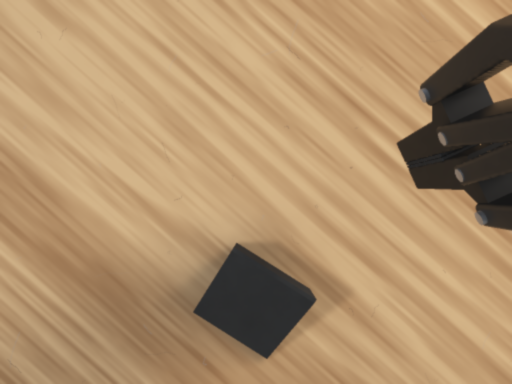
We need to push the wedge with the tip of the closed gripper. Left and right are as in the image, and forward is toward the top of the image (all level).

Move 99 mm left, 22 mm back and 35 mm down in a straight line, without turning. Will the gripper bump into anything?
No.
